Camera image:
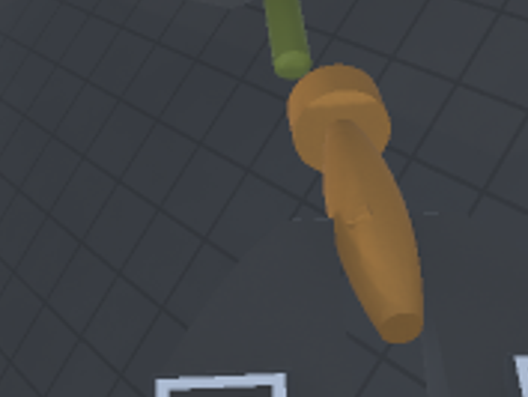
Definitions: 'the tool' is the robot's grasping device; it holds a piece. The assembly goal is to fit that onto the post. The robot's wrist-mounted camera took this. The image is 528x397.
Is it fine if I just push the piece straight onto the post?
No. Tilt the piece's tail end 2° left and 13° farther from the camera, pivoting on its leading end. Move the piece 6.0 mm left. Then guide it straight on.
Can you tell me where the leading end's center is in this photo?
(333, 105)
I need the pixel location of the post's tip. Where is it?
(293, 69)
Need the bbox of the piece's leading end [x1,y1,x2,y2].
[287, 64, 379, 144]
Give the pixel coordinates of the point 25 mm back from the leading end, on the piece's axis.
(358, 186)
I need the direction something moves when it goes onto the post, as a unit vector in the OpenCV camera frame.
[-0.12, -0.76, 0.63]
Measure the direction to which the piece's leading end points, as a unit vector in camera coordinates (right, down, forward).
[-0.13, -0.60, 0.79]
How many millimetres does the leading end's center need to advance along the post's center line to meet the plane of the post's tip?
11.1 mm
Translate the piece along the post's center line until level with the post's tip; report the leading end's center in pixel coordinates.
(325, 64)
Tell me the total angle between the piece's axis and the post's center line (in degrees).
13
